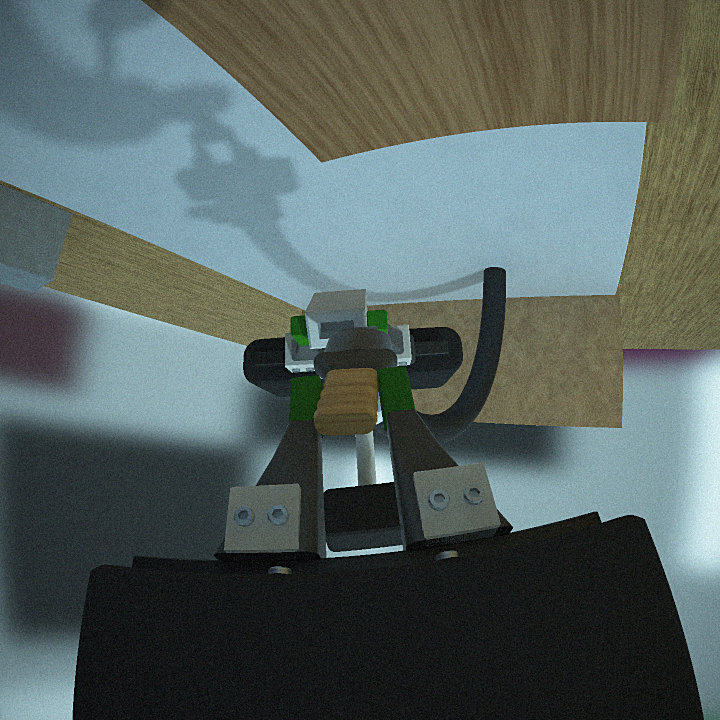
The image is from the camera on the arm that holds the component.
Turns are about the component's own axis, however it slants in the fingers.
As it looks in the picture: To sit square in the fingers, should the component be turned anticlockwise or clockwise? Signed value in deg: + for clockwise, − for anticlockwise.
0
